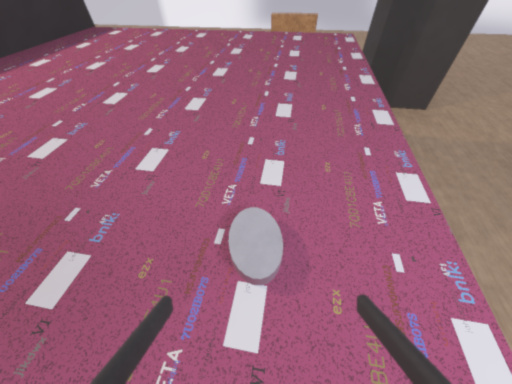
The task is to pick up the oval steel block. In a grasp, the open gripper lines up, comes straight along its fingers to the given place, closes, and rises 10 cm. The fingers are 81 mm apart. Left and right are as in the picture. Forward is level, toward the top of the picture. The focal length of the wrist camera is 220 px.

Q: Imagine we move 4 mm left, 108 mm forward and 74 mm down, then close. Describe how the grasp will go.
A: The fingers miss it, and close on air.

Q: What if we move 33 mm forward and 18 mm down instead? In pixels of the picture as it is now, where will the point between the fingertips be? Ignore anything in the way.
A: [262, 254]

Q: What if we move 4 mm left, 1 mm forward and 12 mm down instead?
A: [254, 307]

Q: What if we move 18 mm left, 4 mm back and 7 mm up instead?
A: [220, 310]

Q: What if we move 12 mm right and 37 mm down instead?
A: [283, 323]
